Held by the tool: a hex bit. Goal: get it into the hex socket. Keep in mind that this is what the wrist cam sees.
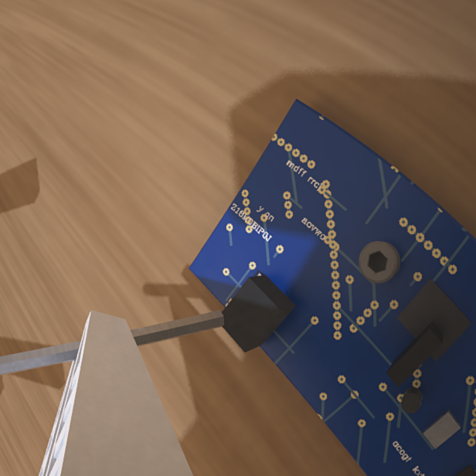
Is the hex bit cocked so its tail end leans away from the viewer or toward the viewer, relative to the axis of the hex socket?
away
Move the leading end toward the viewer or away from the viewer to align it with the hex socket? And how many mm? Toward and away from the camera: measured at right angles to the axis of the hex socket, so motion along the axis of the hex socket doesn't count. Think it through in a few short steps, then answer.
Leading end at (221, 318), hex socket at (377, 262)
Gap along the axis ≈ 5.5 mm
Pushed straight in, it lands at (236, 314)
Its miss has a component of 150.0 px away from the viewer
Scale that way ≈ 5.36 px/mm
Offset = 150.0 / 5.36 = 28.0 mm
So: toward, 28.0 mm
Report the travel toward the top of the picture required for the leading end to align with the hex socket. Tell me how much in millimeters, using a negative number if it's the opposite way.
2.2
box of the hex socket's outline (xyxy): [367, 251, 386, 272]
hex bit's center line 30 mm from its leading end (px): (51, 355)
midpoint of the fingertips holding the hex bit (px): (99, 337)
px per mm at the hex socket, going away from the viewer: 6.0
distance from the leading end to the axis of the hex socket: 28.1 mm
